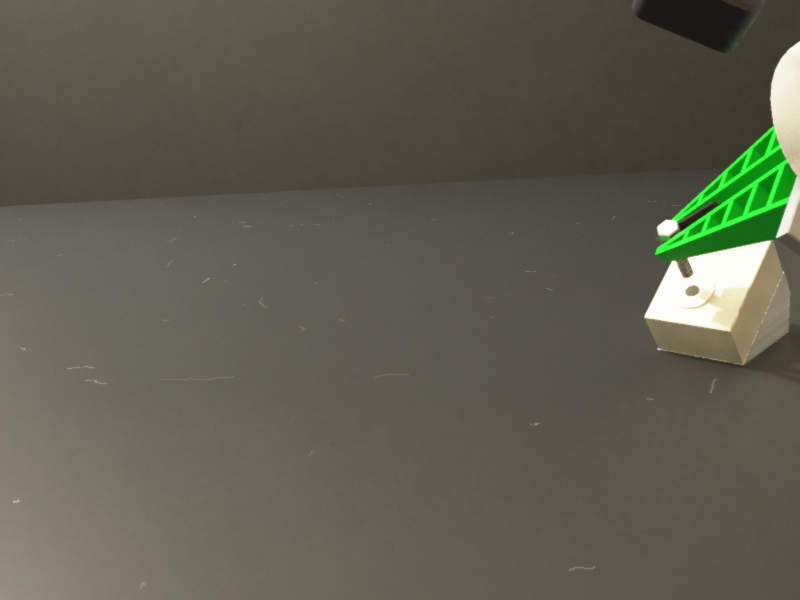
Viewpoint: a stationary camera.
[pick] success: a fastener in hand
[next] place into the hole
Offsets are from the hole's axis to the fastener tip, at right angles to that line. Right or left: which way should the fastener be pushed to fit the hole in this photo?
It should be pushed to the left.
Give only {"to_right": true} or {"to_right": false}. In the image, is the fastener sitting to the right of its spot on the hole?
{"to_right": true}
